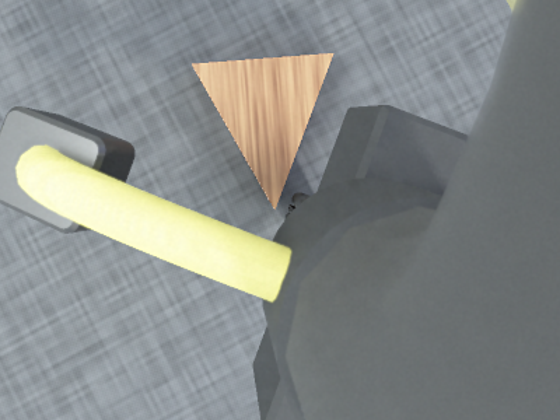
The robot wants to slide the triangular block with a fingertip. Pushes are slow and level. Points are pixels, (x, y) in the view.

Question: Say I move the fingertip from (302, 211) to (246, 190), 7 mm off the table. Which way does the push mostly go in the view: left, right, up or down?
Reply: left

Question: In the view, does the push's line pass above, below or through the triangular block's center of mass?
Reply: Below it

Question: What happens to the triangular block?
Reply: It slides, and turns clockwise by about 25° (seen from above).
